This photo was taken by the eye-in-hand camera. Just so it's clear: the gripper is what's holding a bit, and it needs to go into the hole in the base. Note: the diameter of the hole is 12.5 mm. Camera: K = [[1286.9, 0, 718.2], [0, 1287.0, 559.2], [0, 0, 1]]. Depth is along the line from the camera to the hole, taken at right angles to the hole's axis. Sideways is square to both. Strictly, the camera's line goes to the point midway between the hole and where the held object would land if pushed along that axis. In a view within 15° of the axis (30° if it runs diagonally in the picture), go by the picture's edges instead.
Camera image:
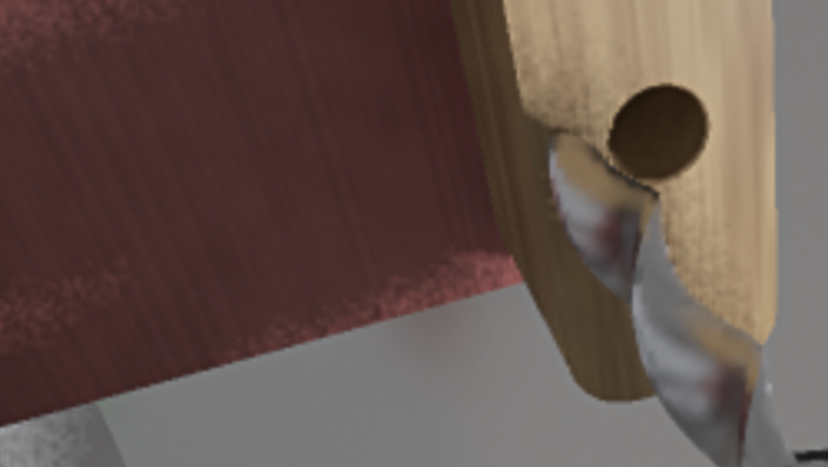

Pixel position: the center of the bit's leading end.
(583, 166)

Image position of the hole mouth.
(658, 135)

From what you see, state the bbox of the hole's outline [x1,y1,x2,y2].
[609, 86, 706, 182]

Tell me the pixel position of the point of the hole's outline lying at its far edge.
(681, 172)

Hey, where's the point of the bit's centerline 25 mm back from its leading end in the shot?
(655, 284)

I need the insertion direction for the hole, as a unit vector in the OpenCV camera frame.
[-0.37, -0.69, 0.62]

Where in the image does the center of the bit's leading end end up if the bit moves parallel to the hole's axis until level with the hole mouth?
(579, 159)
